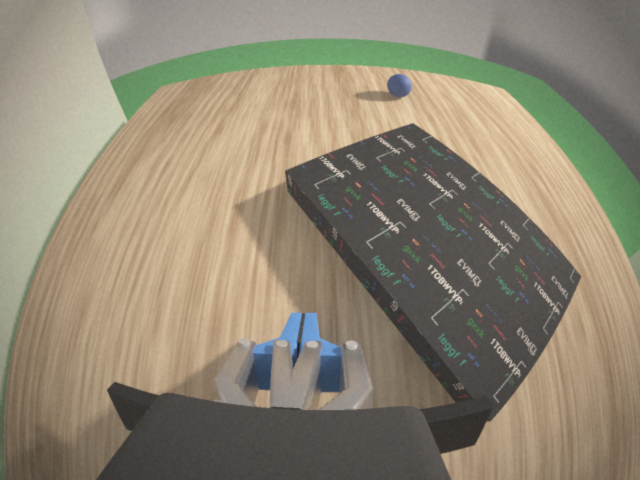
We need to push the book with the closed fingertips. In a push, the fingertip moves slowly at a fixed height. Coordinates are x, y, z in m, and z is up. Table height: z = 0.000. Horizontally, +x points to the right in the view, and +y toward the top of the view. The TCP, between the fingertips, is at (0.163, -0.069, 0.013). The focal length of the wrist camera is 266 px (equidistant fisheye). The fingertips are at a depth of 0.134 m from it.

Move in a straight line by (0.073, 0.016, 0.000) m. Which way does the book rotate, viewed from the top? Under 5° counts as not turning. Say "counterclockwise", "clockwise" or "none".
counterclockwise

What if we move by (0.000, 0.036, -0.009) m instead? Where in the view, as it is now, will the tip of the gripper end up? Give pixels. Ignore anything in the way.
(306, 276)

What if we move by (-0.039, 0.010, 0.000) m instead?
(235, 308)
